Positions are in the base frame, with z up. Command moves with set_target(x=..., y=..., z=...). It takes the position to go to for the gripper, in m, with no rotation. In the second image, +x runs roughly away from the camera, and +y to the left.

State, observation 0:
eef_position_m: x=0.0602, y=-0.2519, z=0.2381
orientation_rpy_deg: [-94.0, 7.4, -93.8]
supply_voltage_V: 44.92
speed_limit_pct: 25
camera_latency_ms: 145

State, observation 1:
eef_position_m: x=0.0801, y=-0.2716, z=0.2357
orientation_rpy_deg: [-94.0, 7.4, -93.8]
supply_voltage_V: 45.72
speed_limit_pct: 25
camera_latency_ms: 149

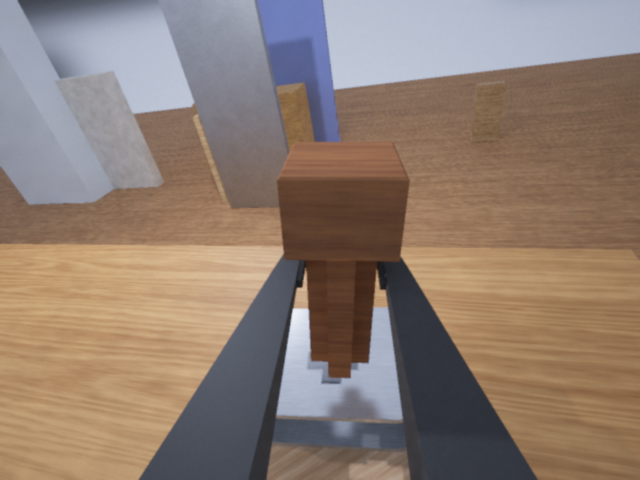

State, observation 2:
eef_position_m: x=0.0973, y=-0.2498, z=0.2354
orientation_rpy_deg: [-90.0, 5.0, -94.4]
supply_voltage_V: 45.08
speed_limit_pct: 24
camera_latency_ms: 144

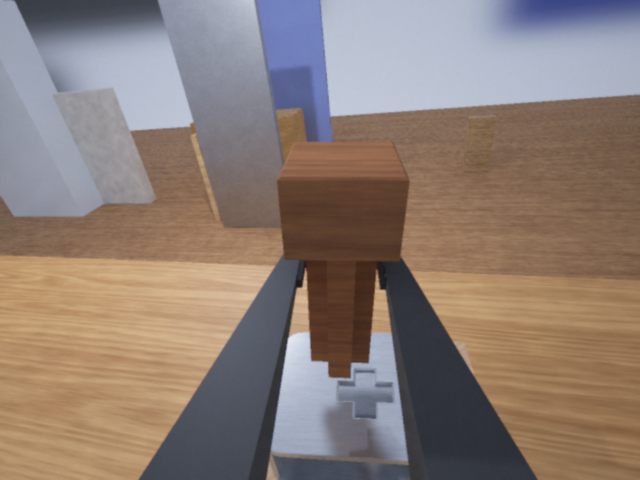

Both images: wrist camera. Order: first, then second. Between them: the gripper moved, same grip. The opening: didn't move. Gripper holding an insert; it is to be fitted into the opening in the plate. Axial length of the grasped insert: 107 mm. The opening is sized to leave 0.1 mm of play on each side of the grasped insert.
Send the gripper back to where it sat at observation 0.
set_target(x=0.0602, y=-0.2519, z=0.2381)
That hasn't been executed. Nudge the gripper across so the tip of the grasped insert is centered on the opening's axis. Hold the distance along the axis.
set_target(x=0.0929, y=-0.2616, z=0.2354)
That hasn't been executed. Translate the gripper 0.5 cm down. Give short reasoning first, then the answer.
Now at x=0.0973, y=-0.2498, z=0.2354
Move by x=0.0000, y=0.0000, z=-0.0050
x: 0.0973 + 0.0000 = 0.0973
y: -0.2498 + 0.0000 = -0.2498
z: 0.2354 - 0.0050 = 0.2304
Answer: set_target(x=0.0973, y=-0.2498, z=0.2304)
